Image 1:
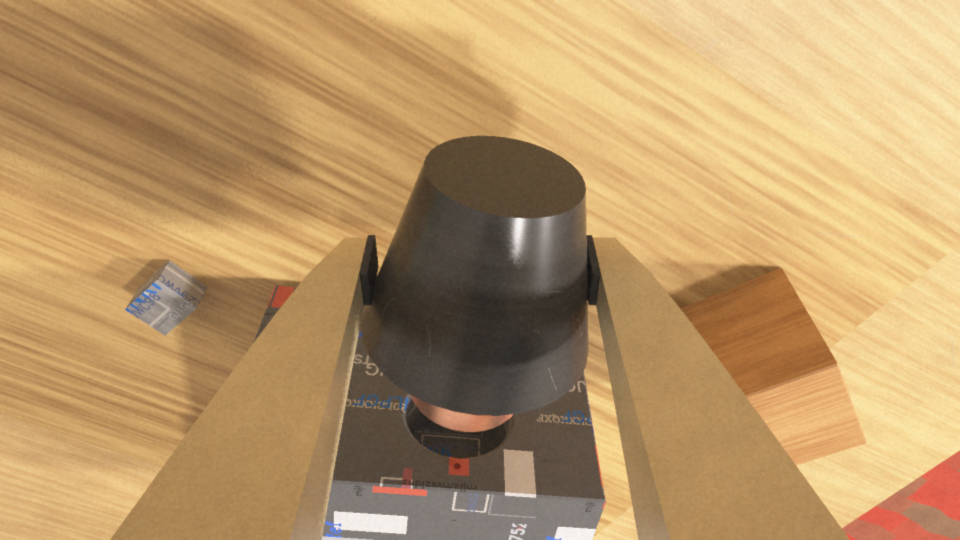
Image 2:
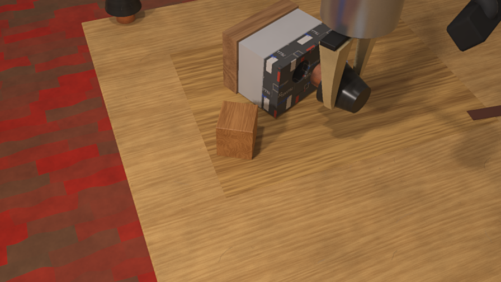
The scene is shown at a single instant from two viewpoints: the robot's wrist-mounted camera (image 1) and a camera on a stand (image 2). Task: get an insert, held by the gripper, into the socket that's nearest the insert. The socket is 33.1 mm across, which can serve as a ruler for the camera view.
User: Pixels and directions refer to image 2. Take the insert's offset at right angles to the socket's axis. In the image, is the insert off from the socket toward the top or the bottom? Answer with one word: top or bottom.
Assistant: top
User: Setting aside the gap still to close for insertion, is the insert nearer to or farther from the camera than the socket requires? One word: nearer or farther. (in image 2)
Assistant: nearer
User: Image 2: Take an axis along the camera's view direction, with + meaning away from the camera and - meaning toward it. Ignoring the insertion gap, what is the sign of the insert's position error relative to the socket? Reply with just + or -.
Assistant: -
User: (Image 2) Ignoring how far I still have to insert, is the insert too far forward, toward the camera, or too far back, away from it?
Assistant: It's too far forward.
